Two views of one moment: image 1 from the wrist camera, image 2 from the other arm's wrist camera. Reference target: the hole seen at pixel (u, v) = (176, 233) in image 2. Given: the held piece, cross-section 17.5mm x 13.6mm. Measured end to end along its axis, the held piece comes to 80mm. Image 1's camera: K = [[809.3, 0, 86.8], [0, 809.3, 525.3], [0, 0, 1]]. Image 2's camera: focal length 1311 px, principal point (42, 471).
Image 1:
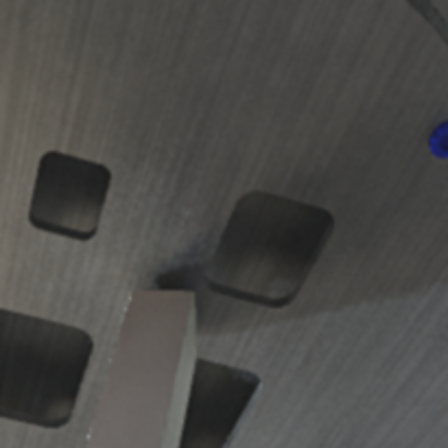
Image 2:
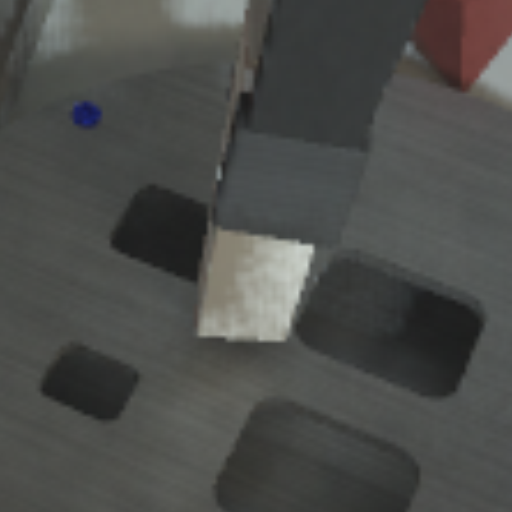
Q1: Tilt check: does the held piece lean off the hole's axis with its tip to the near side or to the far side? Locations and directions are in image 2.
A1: far side
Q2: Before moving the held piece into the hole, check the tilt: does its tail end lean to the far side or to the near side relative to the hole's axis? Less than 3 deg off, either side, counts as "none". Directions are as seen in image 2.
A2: near side
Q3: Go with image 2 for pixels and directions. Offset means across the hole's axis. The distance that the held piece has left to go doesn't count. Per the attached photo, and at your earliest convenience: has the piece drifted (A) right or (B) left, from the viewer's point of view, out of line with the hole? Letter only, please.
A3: A
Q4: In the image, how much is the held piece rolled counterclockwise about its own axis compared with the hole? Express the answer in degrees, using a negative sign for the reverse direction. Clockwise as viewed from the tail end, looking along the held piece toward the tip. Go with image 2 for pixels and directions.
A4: 22
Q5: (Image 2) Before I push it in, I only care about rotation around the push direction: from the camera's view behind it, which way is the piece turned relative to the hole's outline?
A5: Counterclockwise
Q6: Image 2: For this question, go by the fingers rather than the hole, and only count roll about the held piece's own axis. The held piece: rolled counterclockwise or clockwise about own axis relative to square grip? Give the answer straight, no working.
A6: counterclockwise
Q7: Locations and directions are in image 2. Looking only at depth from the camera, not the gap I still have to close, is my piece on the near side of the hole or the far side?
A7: It's on the near side.
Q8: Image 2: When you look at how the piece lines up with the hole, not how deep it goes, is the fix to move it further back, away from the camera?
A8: Yes
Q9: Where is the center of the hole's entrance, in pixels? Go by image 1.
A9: (267, 253)
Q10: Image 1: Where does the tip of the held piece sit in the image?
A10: (165, 322)
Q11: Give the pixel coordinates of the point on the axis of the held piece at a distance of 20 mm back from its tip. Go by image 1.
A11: (150, 382)
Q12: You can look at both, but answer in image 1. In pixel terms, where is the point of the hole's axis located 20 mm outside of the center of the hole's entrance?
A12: (273, 314)
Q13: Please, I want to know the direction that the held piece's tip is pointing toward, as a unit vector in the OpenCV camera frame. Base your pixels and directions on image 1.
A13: [0.21, -0.76, 0.62]
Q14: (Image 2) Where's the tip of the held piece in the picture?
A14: (241, 311)
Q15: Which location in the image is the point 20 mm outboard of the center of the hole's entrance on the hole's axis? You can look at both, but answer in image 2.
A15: (189, 167)
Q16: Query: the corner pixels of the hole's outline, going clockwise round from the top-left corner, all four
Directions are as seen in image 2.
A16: (143, 179), (249, 222), (211, 290), (102, 245)
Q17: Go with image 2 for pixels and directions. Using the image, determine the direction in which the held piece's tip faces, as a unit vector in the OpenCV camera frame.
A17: [0.02, 0.39, 0.92]
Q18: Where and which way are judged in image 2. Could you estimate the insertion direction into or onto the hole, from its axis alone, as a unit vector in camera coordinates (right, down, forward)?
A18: [-0.03, 0.50, 0.87]
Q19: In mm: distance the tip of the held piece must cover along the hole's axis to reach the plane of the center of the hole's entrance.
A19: 3.9 mm
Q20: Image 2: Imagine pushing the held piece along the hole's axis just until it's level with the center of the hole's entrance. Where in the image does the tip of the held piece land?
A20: (237, 322)
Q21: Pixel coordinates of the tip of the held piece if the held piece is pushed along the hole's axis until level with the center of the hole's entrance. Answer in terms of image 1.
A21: (165, 311)
